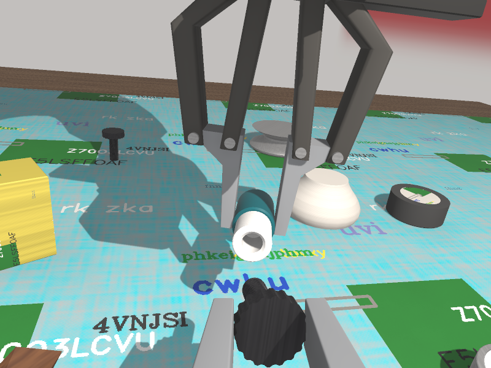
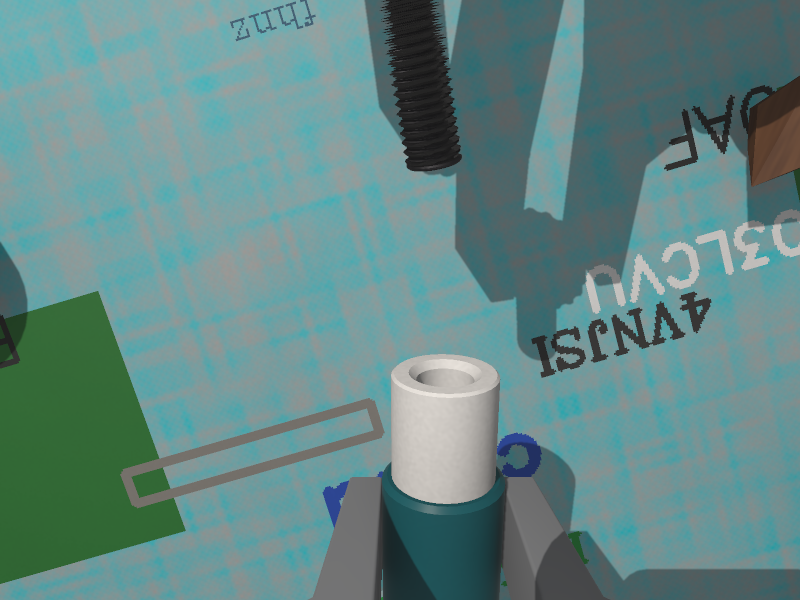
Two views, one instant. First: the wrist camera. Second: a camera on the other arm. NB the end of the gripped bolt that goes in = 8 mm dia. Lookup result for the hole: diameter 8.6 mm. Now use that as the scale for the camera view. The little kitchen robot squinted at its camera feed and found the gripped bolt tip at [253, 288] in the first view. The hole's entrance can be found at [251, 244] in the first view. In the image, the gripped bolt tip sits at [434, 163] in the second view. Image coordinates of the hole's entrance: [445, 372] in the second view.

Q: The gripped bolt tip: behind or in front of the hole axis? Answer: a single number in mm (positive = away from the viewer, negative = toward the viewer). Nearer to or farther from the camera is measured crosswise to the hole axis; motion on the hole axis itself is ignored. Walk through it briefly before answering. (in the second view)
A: The second view: leading end at [434, 163], hole at [445, 372]
The first view: leading end at [253, 288], hole at [251, 244]
Let g be the gap along the axis, d the offset away from the second view's camera, and s the offset to the right in the second view
s ≈ -2.1 mm
In the second view it looks 28.5 mm out along the axis: 0.93 g + 0.38 d = 28.5
In the first view it looks 14.2 mm out along the axis: 0.42 g + 0.9 d - 0.1 s = 14.2
Solving: g = 30.0 mm, d = 1.5 mm
So: 1.5
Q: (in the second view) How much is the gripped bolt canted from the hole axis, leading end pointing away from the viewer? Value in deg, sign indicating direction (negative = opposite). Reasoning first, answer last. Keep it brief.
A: If it were straight, the gripped bolt would be seen about 87° from end-on
It's seen about 76° from end-on
Its back end leans 87 - 76 = 11° toward the viewer, so its leading end points away from the viewer
So: 11
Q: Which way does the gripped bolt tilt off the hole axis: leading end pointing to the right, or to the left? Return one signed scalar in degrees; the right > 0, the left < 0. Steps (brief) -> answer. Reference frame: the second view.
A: Leading end at [434, 163]
10 mm back along its center line: [422, 88]
If it were straight, that would be at [435, 86]
The difference has a component of 12.5 px to the left
At about 7.59 px/mm, that's 12.5 / 7.59 = 1.6 mm
Its back end leans asin(1.6 / 10) = 9° that way, so its leading end points to the right
So: 9
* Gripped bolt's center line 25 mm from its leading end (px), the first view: [269, 326]
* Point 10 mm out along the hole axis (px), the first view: [250, 255]
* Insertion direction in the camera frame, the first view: [0.05, -0.27, 0.96]
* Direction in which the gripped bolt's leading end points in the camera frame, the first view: [-0.14, -0.13, 0.98]
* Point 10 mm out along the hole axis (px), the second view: [446, 307]
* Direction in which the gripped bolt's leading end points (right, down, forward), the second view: [0.18, 0.89, 0.43]
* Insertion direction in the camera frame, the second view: [0.00, 0.96, 0.27]
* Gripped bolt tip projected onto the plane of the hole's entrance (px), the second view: [431, 368]
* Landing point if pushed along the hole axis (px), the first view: [256, 248]
